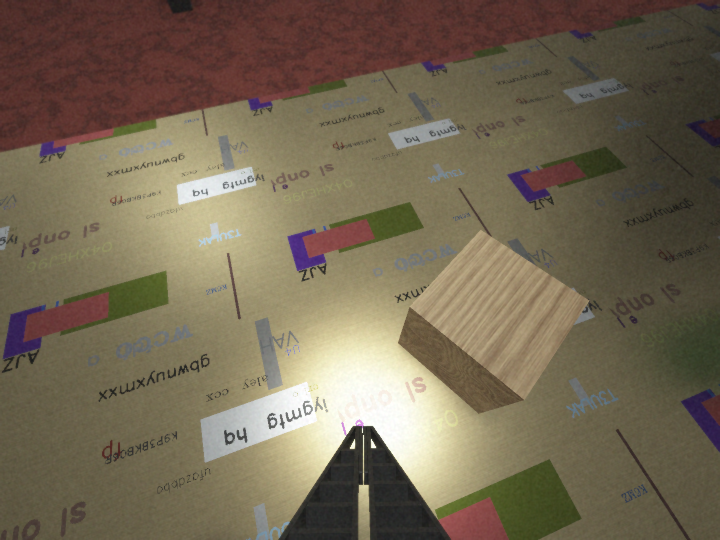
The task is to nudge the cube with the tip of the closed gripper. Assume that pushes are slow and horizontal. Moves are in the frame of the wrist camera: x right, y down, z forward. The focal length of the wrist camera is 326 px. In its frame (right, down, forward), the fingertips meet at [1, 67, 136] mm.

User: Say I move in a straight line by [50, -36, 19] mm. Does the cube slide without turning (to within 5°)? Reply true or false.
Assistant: true

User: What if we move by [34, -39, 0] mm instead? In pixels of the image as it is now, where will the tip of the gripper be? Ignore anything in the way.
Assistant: [443, 338]
